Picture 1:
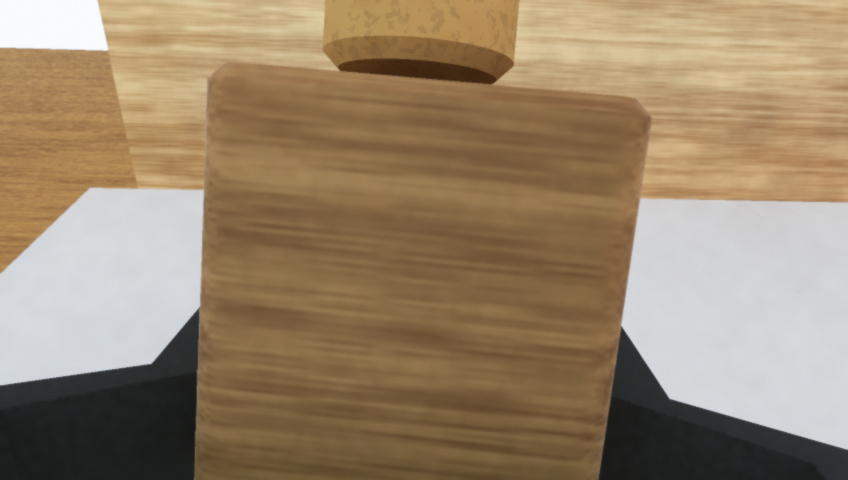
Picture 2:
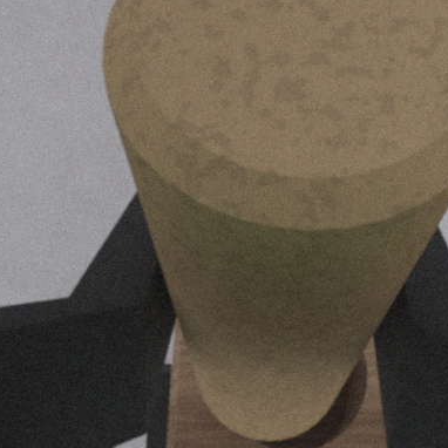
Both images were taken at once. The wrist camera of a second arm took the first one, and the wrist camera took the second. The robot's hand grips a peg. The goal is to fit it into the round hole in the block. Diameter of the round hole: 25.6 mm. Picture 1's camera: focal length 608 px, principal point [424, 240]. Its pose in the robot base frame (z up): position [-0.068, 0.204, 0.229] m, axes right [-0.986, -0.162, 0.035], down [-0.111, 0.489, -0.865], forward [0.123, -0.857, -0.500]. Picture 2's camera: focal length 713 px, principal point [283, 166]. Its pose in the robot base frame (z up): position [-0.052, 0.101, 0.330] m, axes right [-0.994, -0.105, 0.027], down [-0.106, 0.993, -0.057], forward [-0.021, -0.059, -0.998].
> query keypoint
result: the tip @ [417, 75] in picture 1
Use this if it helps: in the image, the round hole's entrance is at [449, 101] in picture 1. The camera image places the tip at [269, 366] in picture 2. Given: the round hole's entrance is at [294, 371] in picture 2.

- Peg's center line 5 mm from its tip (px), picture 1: [420, 35]
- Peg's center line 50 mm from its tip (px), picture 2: [281, 263]
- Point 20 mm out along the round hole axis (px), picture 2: [304, 352]
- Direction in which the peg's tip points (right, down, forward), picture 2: [-0.04, 0.47, 0.88]
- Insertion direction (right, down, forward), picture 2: [-0.06, 0.41, 0.91]
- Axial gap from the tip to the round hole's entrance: 2.9 mm
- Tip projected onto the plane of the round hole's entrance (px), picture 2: [268, 369]
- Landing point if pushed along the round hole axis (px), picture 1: [415, 98]
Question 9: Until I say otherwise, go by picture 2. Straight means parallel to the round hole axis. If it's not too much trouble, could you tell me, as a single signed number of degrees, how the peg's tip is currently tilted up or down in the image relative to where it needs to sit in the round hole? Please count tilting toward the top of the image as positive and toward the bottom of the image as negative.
-4°
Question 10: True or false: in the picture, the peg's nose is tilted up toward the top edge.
False
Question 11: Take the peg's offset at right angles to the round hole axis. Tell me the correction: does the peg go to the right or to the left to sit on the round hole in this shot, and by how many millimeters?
To the right, 4.4 millimeters
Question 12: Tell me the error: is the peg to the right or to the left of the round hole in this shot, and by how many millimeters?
To the left, 4.4 millimeters
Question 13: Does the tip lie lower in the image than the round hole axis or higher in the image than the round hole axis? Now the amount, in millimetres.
Higher, 0.4 mm
